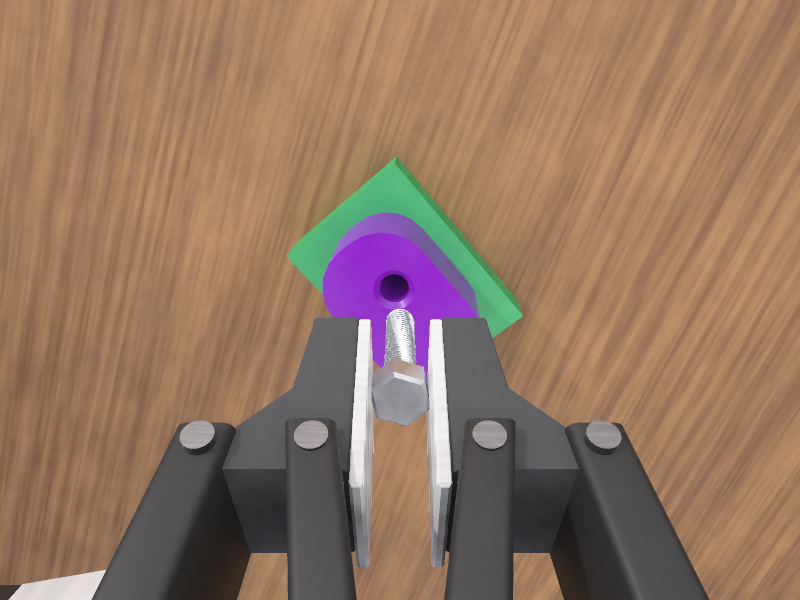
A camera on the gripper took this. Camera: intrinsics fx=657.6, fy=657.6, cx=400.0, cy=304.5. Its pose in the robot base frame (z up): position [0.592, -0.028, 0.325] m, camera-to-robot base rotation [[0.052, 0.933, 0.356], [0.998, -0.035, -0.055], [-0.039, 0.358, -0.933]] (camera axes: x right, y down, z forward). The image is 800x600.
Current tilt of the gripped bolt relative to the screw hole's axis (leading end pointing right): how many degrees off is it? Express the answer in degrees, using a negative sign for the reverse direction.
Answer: -2
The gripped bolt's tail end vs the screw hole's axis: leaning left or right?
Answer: right
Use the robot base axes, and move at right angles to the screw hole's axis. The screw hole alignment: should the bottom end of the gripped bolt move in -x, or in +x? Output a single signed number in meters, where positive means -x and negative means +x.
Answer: +0.0001
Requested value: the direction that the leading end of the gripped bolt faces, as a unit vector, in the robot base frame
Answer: [-0.04, -0.04, -1.00]
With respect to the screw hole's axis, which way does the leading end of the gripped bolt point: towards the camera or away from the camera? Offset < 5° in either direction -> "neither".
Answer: neither
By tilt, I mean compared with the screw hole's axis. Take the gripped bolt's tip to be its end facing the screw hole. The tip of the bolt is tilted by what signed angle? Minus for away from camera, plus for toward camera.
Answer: +2°
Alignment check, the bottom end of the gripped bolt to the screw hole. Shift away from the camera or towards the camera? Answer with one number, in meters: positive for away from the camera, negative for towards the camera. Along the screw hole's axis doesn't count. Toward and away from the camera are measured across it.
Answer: +0.0003
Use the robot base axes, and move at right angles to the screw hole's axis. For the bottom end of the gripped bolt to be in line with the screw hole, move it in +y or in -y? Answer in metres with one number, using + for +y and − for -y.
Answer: -0.0022
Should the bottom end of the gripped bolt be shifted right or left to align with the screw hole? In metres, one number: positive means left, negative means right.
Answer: +0.0022
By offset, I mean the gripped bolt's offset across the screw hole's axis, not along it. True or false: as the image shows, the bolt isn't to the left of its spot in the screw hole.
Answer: True
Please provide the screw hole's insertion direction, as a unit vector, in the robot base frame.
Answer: [0.00, 0.00, -1.00]
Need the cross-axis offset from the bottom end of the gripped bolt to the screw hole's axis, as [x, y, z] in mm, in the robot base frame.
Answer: [-0.1, -2.2, 0.0]
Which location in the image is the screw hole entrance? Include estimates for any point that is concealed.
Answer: (393, 290)
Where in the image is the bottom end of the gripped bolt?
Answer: (400, 321)
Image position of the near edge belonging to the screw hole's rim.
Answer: (395, 276)
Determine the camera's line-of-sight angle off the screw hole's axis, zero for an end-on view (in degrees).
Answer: 20
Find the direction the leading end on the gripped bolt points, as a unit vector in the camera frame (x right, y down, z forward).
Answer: [0.00, -0.39, 0.92]
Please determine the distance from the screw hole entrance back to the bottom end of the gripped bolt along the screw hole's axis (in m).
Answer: 0.0191
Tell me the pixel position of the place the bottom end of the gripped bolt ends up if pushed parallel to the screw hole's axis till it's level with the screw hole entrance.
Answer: (403, 290)
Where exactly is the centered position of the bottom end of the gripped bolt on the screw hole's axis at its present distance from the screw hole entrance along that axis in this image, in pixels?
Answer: (389, 321)
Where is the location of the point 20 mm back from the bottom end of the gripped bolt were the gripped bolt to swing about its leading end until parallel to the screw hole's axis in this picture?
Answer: (395, 363)
